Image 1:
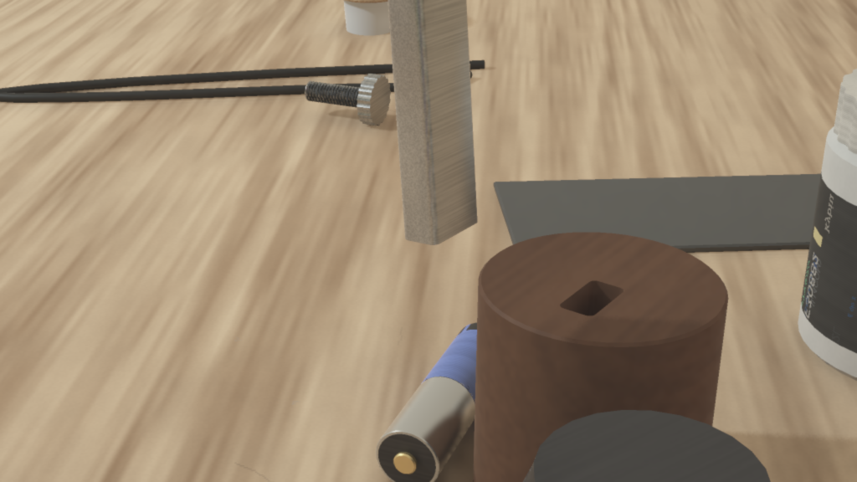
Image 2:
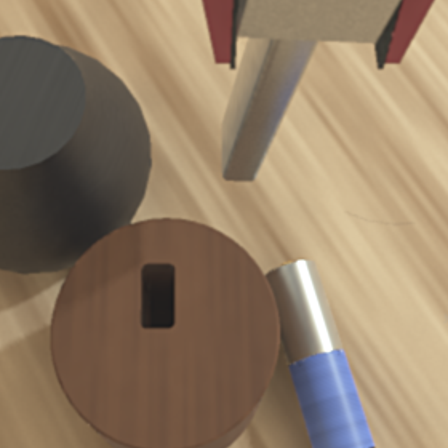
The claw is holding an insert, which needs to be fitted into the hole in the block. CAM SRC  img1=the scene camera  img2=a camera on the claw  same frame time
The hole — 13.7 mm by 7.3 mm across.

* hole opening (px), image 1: [592, 297]
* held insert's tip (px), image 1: [441, 230]
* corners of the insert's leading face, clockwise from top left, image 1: [402, 239], [447, 214], [480, 221], [435, 246]
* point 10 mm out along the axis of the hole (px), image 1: [595, 249]
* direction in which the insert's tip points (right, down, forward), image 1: [0.06, 0.93, 0.36]
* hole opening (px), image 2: [157, 295]
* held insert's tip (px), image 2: [238, 149]
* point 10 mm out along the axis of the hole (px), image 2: [155, 284]
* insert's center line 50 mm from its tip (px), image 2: [281, 38]
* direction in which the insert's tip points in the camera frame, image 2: [-0.10, 0.43, 0.90]
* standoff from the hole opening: 1.88 cm
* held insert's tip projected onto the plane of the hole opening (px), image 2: [235, 180]
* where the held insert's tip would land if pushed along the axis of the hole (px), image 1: [440, 324]
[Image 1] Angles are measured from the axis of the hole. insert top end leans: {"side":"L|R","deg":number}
{"side":"L","deg":4}
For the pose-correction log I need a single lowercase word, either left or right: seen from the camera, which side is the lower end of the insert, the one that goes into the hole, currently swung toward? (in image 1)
right
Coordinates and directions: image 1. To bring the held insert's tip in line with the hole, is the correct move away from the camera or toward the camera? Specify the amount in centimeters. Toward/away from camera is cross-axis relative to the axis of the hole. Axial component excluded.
away, 1.31 cm
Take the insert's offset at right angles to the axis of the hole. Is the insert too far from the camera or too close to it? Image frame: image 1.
Too close to the camera, by 13.1 mm.
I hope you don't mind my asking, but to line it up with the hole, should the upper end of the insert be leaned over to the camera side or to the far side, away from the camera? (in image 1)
Camera side
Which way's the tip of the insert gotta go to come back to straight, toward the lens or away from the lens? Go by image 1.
Away
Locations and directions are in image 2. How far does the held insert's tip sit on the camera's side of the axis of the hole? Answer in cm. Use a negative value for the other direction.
-2.53
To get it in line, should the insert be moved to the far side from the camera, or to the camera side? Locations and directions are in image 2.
To the camera side, 25.3 mm.
